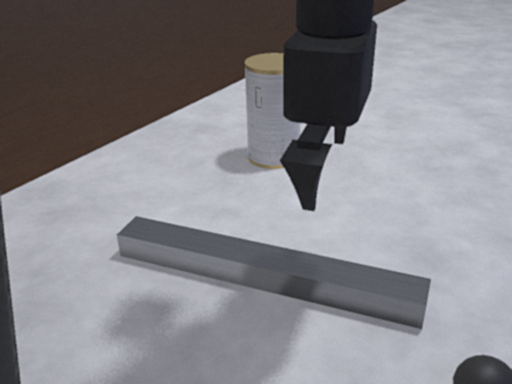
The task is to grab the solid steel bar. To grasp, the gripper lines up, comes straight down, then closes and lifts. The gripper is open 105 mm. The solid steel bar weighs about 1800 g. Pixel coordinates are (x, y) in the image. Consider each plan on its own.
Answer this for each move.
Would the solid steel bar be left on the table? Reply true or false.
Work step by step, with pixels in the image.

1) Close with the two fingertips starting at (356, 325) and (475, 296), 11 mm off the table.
Way in: clear.
The fingers overlap it by 13 mm from their tips.
They meet a corner or a slope.
That's too steep for friction to hold.
Answer: true

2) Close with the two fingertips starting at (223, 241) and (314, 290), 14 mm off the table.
Way in: a finger hits the solid steel bar at (317, 278).
Answer: true
